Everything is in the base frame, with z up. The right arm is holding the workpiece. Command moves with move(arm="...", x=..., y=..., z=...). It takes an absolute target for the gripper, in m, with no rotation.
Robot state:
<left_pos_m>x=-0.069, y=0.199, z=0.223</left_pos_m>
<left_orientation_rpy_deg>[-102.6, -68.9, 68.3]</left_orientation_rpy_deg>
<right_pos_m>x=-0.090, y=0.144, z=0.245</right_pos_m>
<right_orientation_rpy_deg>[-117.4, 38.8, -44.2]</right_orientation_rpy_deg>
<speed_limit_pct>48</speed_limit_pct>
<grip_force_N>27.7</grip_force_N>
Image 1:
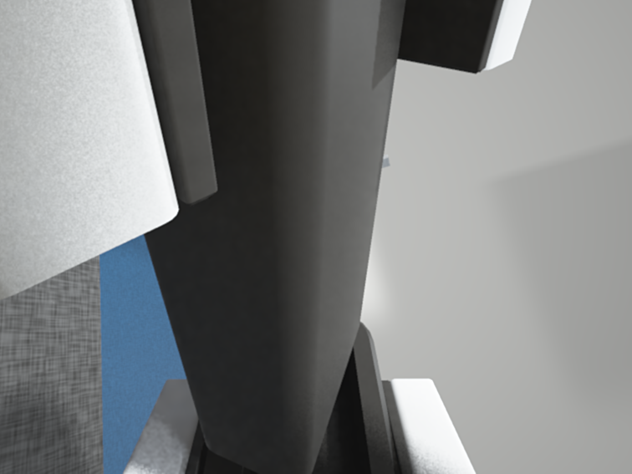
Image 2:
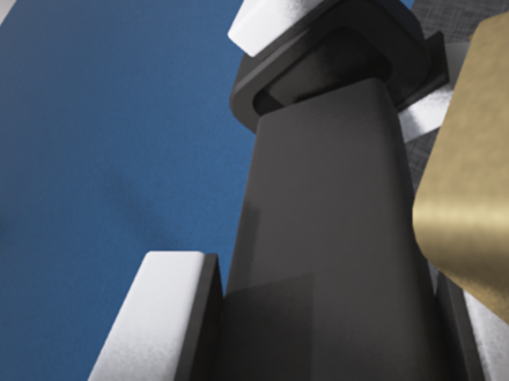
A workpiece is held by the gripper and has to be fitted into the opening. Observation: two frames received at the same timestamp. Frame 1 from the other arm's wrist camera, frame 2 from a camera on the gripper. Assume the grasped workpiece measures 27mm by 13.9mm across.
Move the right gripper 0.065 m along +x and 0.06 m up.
move(arm="right", x=-0.025, y=0.144, z=0.305)
